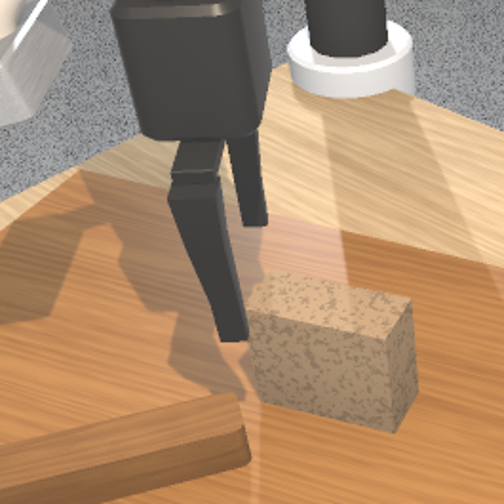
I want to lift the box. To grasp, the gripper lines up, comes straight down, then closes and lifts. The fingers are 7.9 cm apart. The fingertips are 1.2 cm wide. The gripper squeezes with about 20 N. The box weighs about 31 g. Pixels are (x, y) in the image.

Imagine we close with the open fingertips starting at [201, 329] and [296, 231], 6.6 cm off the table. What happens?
The fingers miss it, and close on air.
